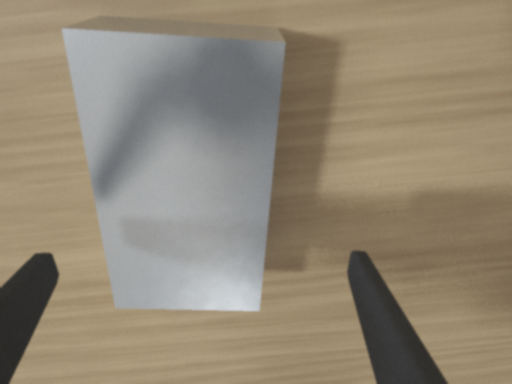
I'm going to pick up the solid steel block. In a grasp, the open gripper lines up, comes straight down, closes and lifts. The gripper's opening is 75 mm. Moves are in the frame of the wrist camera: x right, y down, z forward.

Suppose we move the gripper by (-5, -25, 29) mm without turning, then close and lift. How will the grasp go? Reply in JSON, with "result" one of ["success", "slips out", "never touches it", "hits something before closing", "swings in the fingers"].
{"result": "success"}

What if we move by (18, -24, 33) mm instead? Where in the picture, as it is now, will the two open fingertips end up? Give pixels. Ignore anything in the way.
(161, 174) and (377, 174)
